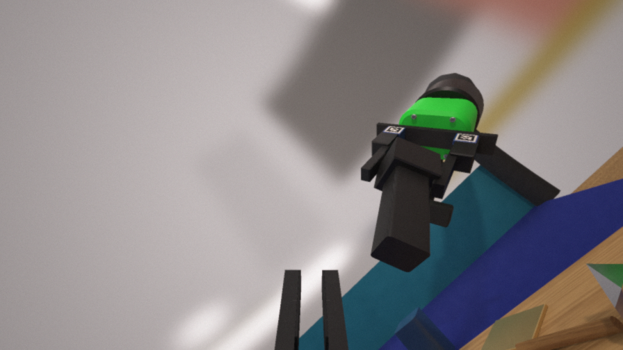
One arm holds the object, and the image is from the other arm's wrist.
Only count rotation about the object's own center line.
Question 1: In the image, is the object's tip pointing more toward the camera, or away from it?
Toward
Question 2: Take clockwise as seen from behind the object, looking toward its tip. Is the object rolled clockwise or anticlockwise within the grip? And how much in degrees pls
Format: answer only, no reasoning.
Anticlockwise, 27 degrees
